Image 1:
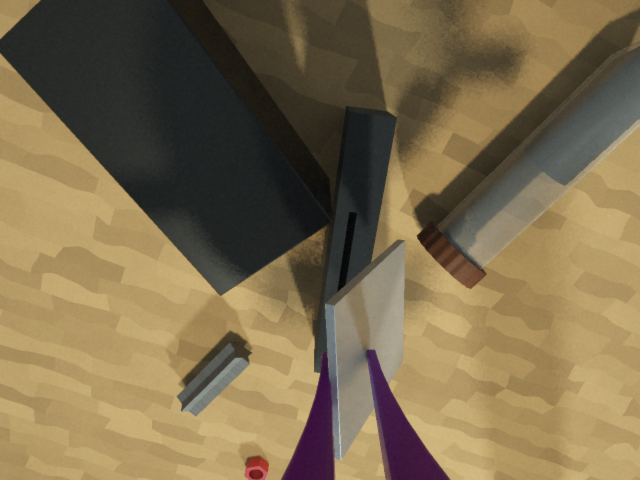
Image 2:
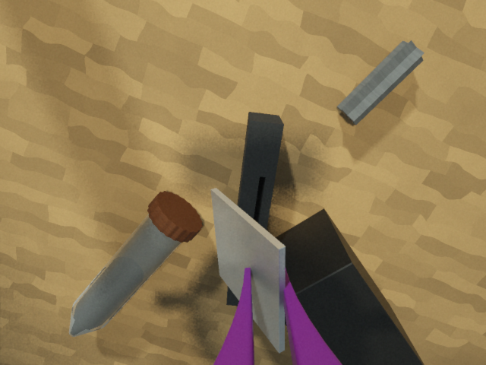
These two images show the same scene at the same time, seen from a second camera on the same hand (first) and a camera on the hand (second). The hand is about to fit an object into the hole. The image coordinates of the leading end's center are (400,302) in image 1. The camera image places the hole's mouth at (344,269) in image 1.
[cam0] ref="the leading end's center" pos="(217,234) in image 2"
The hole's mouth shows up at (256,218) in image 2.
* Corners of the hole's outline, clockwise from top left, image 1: (349,211), (357,212), (339,321), (332,320)
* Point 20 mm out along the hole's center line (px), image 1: (347,291)
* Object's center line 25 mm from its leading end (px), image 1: (376,333)
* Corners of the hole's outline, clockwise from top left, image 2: (259,176), (265,177), (253,256), (248,256)
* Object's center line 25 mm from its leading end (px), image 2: (241,259)
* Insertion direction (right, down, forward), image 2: [-0.01, -0.38, 0.92]
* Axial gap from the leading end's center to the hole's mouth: 23.0 mm
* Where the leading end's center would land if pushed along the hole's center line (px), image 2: (220,213)
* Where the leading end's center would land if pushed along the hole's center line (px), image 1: (391,276)
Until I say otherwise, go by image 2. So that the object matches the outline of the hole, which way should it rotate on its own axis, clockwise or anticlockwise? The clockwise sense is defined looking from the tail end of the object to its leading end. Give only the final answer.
Clockwise
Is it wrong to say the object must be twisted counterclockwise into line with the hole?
Yes
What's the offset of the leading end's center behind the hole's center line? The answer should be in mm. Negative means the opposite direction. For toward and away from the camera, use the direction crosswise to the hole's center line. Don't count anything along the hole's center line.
-2.9
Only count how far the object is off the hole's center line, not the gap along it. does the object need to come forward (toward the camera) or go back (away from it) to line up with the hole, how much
back, 2.9 mm
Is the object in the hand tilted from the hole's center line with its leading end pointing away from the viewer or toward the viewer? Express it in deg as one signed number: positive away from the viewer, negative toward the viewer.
-1
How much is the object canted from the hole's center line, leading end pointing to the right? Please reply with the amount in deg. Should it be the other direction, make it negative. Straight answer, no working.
-29
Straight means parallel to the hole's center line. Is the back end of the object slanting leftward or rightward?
It slants rightward.
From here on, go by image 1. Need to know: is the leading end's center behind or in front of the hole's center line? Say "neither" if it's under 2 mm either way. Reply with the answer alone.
Behind
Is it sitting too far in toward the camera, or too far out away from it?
Too far out away from it
